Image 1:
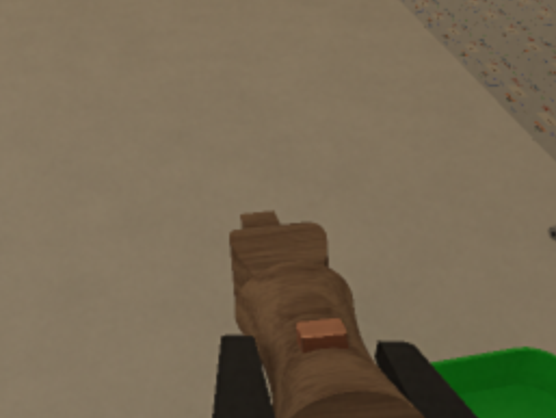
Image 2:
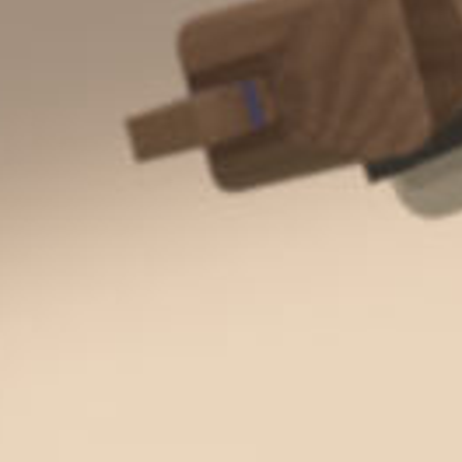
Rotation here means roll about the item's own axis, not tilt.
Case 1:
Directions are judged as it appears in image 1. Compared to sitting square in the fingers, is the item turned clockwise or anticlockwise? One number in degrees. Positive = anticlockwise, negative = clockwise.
9
